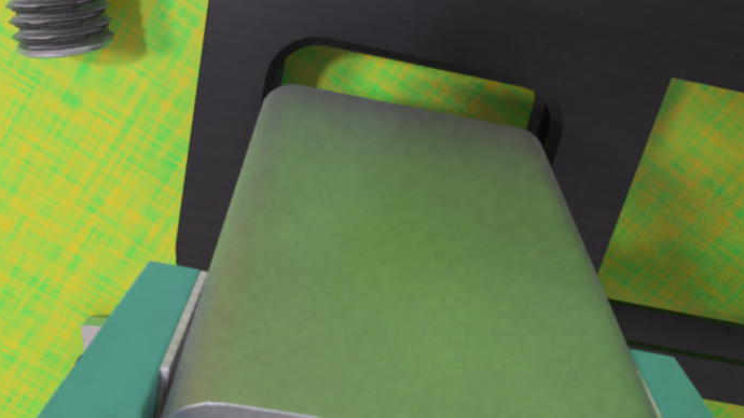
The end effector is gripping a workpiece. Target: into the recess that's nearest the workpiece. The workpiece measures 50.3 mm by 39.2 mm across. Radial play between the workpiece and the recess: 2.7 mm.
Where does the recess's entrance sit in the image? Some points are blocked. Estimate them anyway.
[399, 171]
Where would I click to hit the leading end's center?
[386, 200]
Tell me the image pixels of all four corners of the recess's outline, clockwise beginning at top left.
[282, 38], [564, 97], [502, 288], [247, 240]
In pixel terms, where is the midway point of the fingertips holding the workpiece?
[397, 386]
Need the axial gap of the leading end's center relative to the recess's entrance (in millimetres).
15 mm
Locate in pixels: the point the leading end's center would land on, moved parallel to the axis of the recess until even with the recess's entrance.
[385, 168]
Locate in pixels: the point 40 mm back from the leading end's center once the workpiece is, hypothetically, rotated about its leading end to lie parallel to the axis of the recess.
[390, 336]
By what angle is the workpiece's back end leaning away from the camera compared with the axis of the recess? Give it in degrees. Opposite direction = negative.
+6.4
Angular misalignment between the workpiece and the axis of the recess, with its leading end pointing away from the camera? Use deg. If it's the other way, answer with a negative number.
-6.4
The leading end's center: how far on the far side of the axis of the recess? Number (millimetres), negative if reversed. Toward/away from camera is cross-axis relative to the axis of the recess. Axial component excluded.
-1
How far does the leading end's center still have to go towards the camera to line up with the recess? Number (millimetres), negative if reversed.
-1
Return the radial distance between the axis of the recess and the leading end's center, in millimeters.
3 mm
